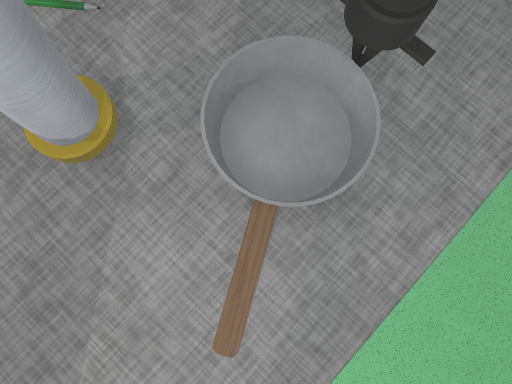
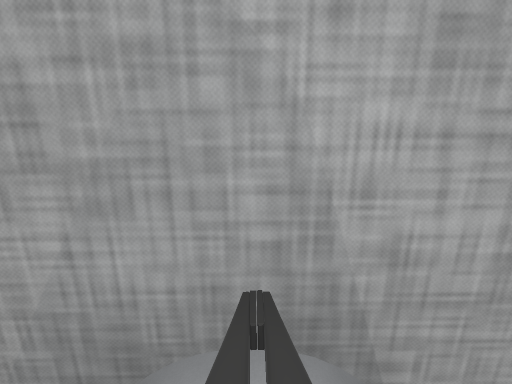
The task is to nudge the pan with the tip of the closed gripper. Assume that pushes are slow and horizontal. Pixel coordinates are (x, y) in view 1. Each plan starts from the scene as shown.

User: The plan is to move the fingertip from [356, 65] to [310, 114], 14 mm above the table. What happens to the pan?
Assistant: It slides along with almost no turn.

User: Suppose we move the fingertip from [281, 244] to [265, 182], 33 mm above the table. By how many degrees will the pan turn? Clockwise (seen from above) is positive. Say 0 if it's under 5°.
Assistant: 15

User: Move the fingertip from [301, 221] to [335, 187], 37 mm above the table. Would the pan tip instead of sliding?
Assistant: No.

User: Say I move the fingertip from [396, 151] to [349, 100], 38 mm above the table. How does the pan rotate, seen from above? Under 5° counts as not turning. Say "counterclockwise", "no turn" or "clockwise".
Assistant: counterclockwise

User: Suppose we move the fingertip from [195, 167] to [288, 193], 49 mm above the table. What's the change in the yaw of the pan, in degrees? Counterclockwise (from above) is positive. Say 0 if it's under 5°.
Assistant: 34

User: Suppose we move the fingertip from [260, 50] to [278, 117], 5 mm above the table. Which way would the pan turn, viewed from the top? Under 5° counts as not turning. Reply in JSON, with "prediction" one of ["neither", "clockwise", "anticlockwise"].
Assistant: {"prediction": "neither"}

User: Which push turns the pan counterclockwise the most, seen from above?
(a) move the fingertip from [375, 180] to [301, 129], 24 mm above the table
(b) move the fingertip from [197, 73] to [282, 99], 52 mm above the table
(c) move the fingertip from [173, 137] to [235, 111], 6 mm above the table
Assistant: (a)
